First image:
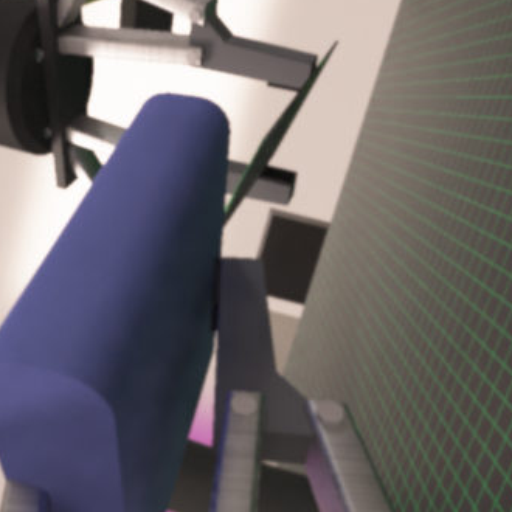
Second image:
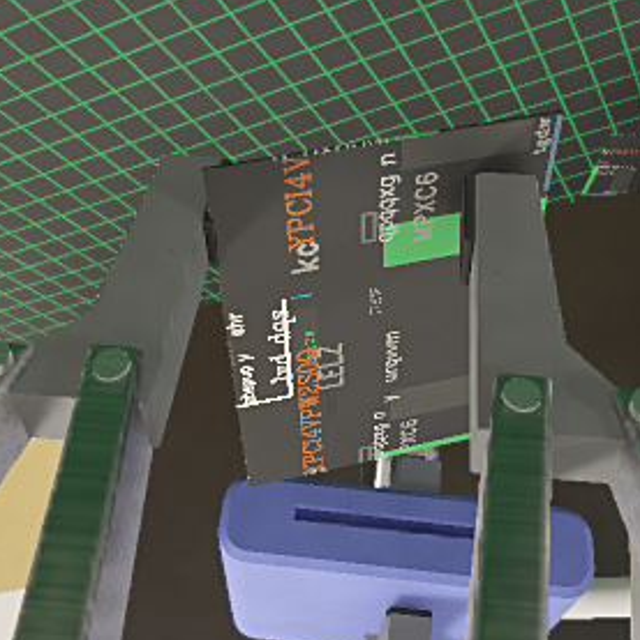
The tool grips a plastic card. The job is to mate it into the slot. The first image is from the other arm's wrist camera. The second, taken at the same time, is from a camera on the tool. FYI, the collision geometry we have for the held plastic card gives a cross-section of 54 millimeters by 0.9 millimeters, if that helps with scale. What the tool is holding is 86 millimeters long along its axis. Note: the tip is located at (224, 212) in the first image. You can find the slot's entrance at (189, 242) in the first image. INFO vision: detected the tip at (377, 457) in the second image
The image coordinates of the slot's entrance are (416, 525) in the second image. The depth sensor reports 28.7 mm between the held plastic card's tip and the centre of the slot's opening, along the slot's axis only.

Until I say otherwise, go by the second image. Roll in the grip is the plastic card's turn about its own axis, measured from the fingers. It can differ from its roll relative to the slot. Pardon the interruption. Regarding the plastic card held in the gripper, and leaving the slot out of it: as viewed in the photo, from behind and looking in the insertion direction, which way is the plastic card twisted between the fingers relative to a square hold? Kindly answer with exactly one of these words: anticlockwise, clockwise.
anticlockwise

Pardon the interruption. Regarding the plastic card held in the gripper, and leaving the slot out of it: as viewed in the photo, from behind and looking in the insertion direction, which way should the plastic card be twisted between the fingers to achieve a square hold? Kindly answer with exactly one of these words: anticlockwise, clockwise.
clockwise

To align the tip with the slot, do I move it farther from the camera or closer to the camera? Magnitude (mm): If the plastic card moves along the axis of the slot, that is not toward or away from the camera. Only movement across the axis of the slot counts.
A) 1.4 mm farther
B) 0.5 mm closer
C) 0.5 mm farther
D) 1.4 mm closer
D

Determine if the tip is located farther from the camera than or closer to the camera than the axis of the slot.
farther

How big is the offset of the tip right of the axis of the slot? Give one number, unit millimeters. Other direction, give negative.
-11.7

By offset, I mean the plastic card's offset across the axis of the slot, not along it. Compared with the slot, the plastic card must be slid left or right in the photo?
Right

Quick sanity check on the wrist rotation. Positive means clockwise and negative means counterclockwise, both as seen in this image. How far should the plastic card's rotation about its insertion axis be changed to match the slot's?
19°

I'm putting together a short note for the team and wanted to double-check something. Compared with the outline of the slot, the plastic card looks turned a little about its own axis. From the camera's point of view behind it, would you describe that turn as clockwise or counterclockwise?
Counterclockwise

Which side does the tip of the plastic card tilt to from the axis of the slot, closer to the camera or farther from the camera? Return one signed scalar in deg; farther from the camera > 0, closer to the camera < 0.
-8
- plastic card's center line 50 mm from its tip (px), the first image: (275, 141)
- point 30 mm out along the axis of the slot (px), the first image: (215, 176)
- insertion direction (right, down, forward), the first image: [-0.27, 0.66, -0.70]
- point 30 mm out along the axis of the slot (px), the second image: (431, 477)
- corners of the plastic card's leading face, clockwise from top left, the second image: (255, 482), (493, 429), (495, 433), (256, 486)
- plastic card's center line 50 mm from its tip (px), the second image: (383, 300)
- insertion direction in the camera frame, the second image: [-0.05, 0.61, 0.79]
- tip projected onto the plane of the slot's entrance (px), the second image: (368, 504)
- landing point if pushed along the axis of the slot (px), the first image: (201, 276)
